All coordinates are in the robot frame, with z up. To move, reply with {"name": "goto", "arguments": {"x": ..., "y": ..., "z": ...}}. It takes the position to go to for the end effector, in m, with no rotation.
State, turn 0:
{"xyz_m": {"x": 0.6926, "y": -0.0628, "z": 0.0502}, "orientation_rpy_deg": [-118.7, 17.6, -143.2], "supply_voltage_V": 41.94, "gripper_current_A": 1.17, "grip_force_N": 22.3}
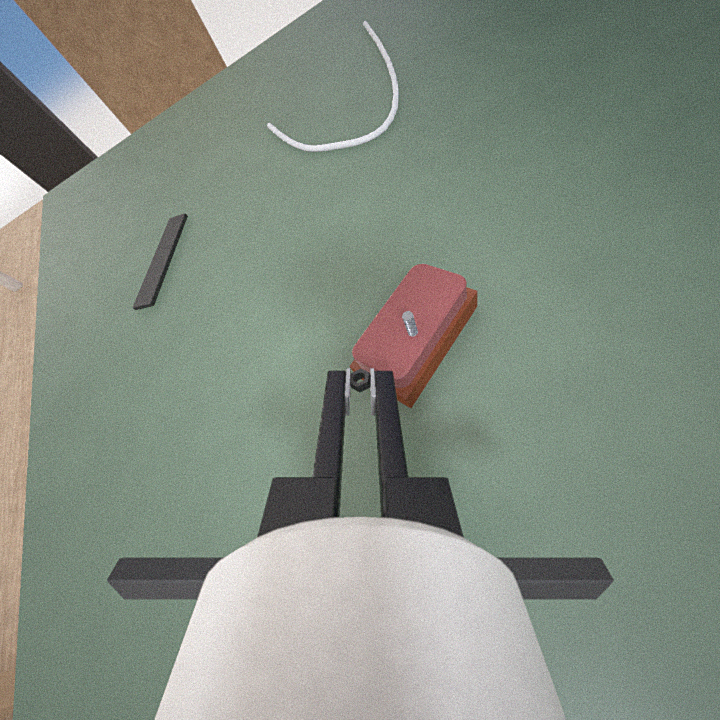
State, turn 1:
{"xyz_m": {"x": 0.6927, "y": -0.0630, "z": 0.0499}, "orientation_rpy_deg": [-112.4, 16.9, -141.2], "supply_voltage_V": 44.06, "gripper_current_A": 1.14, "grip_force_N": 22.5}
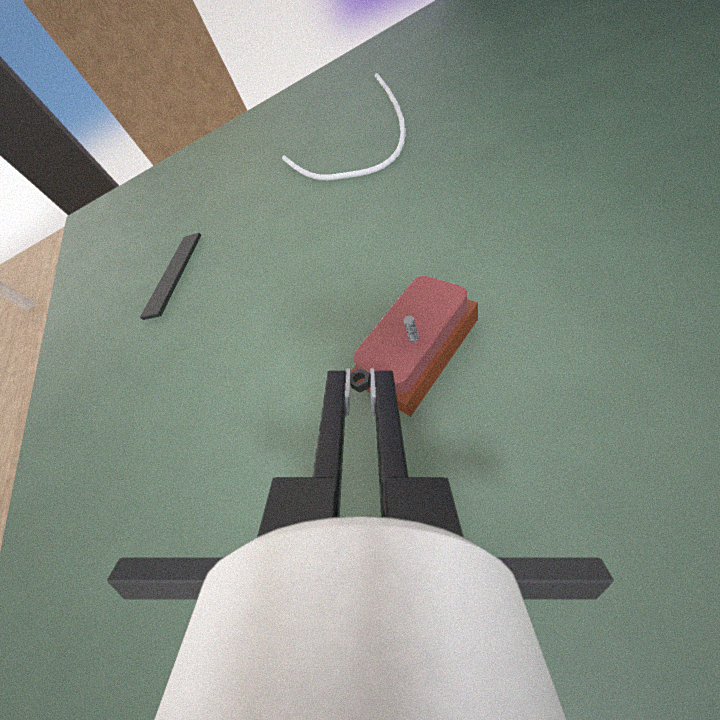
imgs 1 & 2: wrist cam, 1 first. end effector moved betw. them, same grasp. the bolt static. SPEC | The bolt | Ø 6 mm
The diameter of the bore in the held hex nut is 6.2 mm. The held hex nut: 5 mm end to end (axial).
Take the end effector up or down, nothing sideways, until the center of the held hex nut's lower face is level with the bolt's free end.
{"name": "goto", "arguments": {"x": 0.6927, "y": -0.0630, "z": 0.0479}}

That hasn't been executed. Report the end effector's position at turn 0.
{"x": 0.6926, "y": -0.0628, "z": 0.0502}
